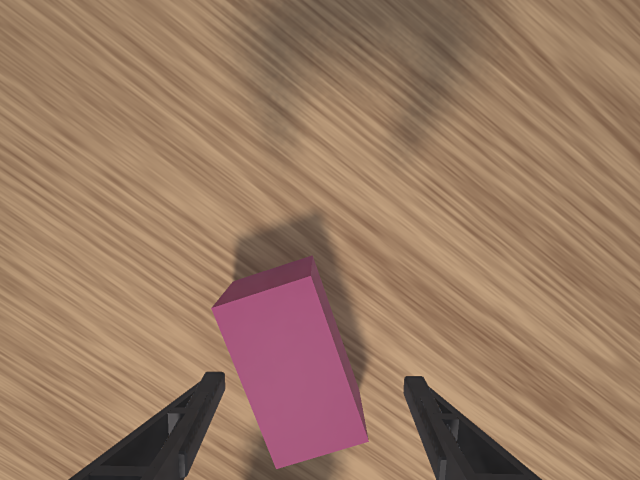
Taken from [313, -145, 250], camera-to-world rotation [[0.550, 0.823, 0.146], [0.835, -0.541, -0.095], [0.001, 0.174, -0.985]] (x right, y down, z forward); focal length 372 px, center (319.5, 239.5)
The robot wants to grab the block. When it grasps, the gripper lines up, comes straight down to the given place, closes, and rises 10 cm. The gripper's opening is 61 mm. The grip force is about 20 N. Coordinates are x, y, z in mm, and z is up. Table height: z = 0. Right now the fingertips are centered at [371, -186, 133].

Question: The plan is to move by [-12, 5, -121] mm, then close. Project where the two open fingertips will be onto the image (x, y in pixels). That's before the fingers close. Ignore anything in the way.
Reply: [266, 263] and [359, 265]

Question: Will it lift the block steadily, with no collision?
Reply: No
